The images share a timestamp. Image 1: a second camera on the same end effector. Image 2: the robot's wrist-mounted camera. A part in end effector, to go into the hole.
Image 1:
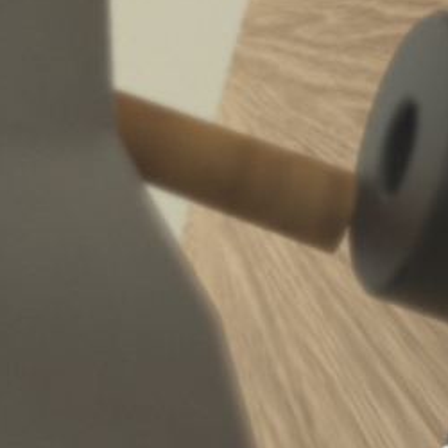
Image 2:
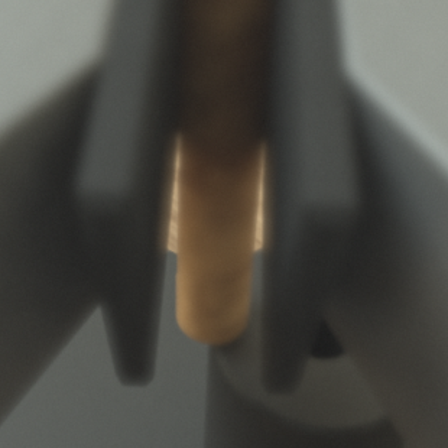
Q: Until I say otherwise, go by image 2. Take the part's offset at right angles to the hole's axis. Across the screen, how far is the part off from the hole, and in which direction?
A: 9.3 mm to the left
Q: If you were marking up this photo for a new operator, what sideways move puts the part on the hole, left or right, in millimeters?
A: Right, 9.3 mm
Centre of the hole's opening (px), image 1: (396, 147)
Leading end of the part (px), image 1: (341, 212)
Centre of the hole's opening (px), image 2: (319, 322)
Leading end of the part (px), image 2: (212, 312)
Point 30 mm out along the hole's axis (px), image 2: (372, 31)
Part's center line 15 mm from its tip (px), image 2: (219, 181)
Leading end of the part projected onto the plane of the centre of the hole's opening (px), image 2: (212, 316)
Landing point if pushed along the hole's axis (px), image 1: (348, 215)
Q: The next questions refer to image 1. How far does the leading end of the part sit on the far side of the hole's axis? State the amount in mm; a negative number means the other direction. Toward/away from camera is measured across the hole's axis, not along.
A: 7.6
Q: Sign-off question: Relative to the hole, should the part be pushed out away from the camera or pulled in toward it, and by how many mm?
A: In toward the camera, 7.6 mm
